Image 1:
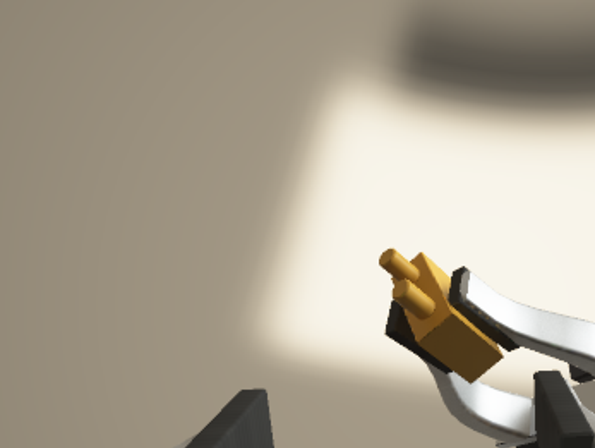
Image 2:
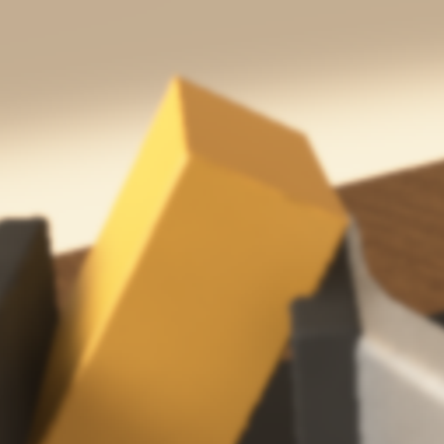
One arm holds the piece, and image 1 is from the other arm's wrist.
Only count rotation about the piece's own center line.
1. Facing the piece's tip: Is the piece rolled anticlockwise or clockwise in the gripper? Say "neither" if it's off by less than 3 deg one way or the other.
Anticlockwise
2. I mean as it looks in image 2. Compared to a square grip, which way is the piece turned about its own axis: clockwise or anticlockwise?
Clockwise
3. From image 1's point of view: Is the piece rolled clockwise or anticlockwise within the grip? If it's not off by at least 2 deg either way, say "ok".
Anticlockwise
